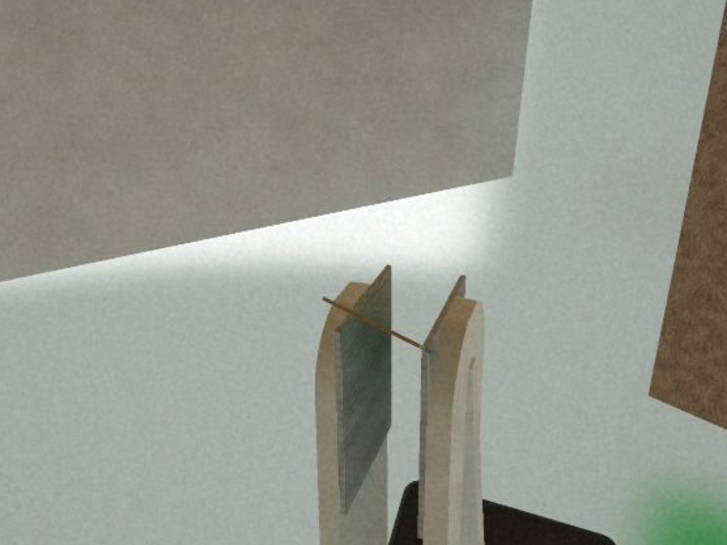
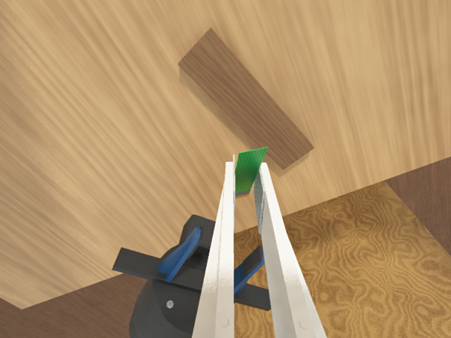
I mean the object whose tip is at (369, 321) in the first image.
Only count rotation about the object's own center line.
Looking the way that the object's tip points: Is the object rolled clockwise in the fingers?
No

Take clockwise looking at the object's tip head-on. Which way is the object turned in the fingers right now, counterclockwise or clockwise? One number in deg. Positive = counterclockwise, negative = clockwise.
-16
